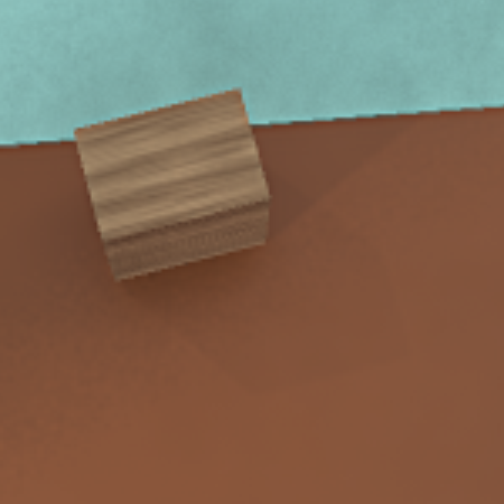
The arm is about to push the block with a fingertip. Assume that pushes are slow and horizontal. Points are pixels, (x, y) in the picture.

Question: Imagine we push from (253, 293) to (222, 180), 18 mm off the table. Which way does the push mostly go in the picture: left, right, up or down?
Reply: up

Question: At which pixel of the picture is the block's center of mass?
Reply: (174, 189)

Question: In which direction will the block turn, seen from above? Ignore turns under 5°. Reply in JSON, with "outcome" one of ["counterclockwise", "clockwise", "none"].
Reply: {"outcome": "counterclockwise"}
